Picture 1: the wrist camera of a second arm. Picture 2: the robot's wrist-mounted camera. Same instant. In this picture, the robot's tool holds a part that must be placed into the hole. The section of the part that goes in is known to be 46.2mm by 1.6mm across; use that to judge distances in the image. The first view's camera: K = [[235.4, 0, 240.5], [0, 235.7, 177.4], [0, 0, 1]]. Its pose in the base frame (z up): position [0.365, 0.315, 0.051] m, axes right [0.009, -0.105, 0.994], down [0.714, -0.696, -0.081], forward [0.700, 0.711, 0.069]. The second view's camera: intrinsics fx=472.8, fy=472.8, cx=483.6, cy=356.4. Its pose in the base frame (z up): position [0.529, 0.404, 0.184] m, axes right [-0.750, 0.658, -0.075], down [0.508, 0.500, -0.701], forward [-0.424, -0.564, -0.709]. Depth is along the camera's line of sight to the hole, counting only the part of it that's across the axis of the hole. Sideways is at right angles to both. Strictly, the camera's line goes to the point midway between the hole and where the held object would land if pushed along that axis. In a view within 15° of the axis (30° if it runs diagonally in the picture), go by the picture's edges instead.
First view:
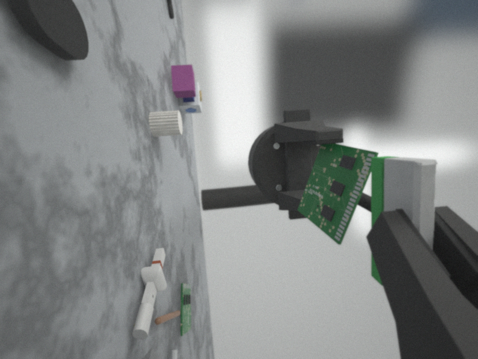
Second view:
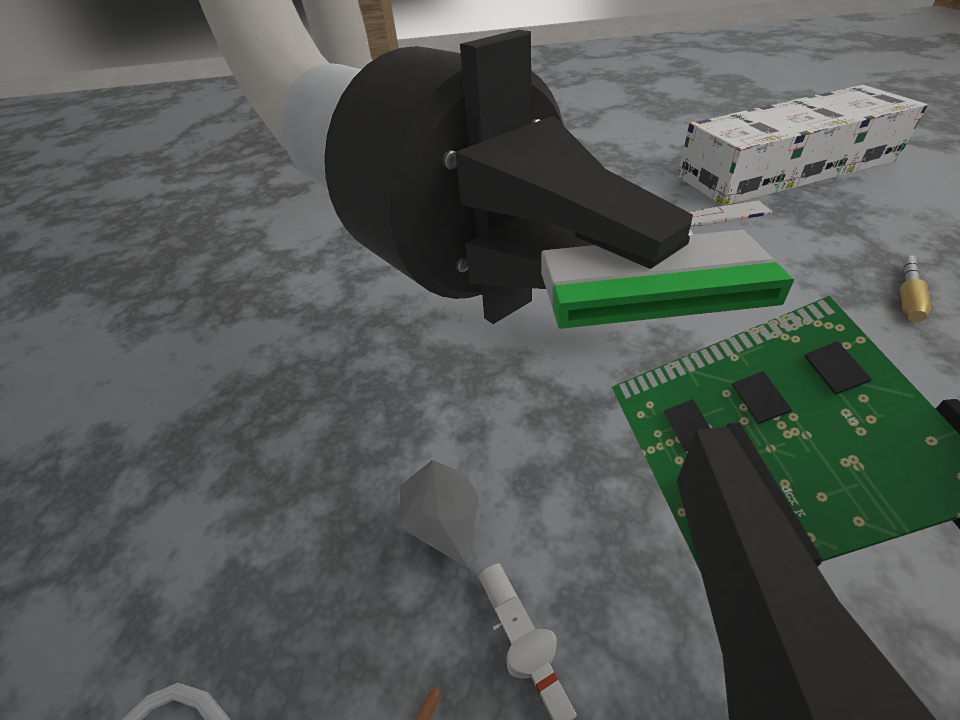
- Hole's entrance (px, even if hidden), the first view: (379, 218)
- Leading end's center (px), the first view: (358, 200)
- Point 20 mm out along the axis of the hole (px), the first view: (355, 206)
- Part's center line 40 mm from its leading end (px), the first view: (312, 177)
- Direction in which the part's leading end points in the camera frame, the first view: [0.24, 0.26, -0.94]
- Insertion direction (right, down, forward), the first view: [0.04, 0.14, -0.99]
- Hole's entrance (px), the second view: (674, 304)
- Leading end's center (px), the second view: (715, 344)
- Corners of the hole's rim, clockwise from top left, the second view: (568, 310), (782, 287), (777, 298), (567, 320)
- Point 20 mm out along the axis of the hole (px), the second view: (713, 366)
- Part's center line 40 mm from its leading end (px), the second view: (844, 533)
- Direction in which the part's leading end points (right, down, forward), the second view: [-0.24, -0.78, 0.58]
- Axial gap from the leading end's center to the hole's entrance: 11 mm
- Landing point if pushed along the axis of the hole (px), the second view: (694, 313)
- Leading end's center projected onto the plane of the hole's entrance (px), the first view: (371, 206)
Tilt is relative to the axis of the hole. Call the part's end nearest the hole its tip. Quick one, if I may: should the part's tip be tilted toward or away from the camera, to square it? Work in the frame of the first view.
Toward
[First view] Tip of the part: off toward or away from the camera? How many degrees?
Away, 14°
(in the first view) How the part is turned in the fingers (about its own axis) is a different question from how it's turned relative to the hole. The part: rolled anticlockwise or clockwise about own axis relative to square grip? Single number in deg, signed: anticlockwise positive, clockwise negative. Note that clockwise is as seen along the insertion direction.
20
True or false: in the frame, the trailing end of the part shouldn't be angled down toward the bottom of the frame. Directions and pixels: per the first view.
False
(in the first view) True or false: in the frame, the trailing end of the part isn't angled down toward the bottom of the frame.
True
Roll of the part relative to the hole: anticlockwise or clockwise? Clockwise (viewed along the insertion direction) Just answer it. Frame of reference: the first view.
Anticlockwise
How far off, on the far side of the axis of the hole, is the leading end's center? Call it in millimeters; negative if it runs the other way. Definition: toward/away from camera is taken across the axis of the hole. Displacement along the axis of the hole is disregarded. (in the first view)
-6
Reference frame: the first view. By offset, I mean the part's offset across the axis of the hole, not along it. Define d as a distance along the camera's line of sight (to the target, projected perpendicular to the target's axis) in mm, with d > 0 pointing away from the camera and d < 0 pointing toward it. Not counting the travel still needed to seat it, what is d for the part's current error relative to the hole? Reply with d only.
-6
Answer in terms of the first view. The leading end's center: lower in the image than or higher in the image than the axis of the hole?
Higher
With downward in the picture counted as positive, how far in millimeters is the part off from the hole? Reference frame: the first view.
-3 mm
